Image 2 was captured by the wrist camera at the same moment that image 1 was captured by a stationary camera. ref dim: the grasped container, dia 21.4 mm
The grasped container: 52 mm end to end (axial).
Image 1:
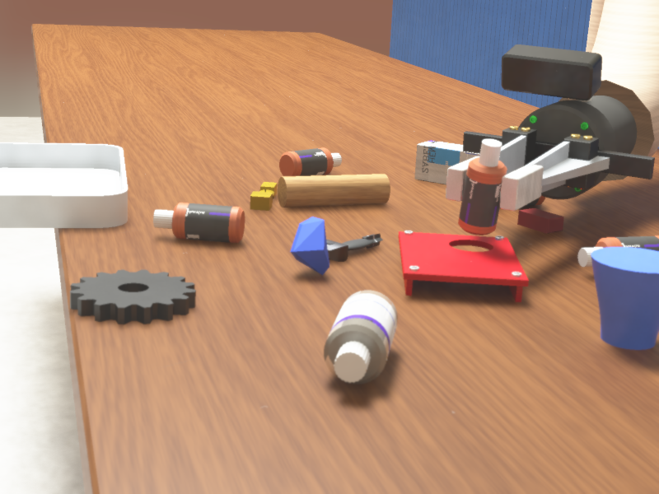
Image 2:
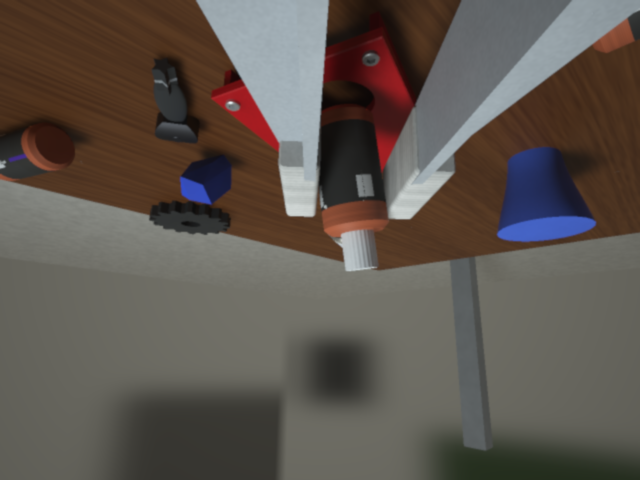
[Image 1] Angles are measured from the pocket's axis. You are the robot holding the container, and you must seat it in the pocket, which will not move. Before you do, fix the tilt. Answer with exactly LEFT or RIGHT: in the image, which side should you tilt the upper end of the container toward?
LEFT
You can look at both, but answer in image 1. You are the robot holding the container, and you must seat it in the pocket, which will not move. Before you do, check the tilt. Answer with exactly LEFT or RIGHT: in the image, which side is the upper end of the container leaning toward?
RIGHT
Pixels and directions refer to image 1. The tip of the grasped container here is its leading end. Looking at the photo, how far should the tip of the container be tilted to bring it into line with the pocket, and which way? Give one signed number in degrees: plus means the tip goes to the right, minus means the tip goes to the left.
4.6°
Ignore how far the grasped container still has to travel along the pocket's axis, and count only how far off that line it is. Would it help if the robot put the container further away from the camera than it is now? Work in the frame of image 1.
No
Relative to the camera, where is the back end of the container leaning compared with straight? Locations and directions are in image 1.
Toward the camera
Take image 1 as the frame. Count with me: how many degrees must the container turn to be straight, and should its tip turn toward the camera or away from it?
10.7 degrees, toward the camera.
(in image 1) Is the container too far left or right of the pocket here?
right
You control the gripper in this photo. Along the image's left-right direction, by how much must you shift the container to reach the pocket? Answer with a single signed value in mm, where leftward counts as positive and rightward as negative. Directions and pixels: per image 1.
+2.0 mm
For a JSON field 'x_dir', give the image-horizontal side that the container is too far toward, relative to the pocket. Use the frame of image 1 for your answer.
right
